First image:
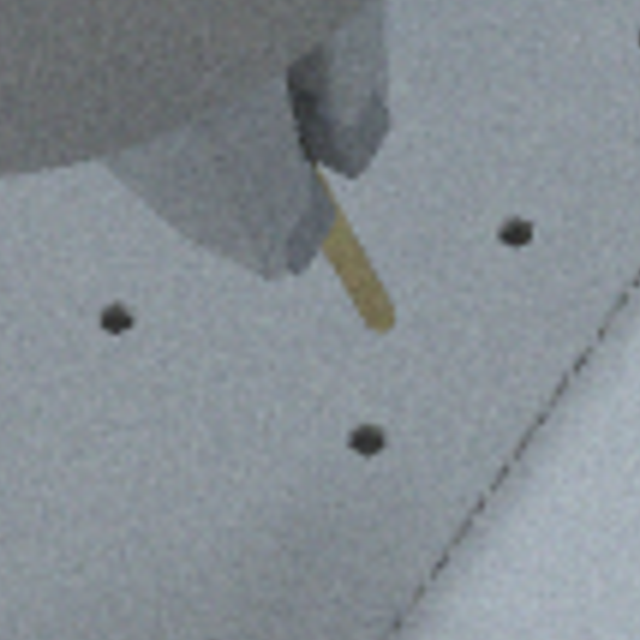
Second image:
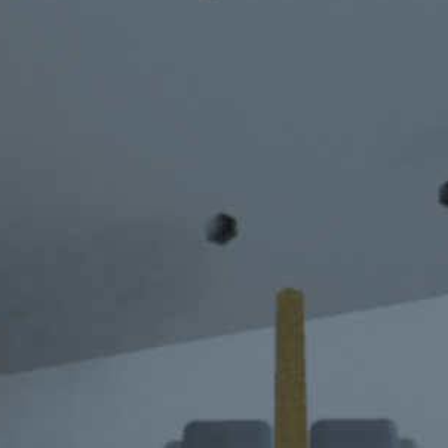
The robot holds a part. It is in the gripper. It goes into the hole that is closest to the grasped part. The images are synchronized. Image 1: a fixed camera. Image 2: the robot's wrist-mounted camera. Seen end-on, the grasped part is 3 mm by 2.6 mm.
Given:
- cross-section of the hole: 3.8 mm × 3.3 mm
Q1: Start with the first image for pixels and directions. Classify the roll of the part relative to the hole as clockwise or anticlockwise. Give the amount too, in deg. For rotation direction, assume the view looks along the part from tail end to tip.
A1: 1 degree clockwise
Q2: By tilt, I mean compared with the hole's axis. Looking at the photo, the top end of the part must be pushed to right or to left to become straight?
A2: right
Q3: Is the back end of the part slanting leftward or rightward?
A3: It slants leftward.
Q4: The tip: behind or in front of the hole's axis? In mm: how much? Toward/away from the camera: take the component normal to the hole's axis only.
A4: 1 mm behind
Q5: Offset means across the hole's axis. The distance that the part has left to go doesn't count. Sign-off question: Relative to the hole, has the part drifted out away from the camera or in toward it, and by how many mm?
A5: Out away from the camera, 1 mm
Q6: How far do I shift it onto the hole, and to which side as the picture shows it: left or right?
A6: 2 mm to the left
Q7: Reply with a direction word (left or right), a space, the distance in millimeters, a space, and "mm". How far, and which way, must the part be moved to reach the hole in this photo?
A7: left 2 mm
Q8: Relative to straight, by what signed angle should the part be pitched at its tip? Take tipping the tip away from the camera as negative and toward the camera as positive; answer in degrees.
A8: +16°
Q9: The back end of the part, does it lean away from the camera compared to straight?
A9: No
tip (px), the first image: (381, 318)
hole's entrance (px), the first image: (367, 439)
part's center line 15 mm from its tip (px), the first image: (348, 260)
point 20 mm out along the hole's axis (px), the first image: (359, 311)
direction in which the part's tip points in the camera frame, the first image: [0.22, 0.20, 0.95]
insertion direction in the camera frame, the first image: [0.06, 0.47, 0.88]
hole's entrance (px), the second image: (221, 229)
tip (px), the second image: (289, 299)
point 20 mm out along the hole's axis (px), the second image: (279, 304)
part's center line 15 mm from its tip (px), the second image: (290, 377)
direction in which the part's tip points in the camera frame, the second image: [-0.01, -0.26, 0.97]
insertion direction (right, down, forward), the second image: [-0.32, -0.23, 0.92]
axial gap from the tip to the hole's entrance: 17 mm
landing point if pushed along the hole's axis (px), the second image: (239, 236)
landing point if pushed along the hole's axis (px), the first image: (387, 428)
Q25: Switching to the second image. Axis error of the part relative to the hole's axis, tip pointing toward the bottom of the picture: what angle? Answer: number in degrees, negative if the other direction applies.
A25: -1
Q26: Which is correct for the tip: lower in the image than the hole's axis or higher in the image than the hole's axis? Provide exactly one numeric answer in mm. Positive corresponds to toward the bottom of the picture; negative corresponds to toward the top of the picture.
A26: 1
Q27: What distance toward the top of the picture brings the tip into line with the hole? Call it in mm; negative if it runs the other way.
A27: 1
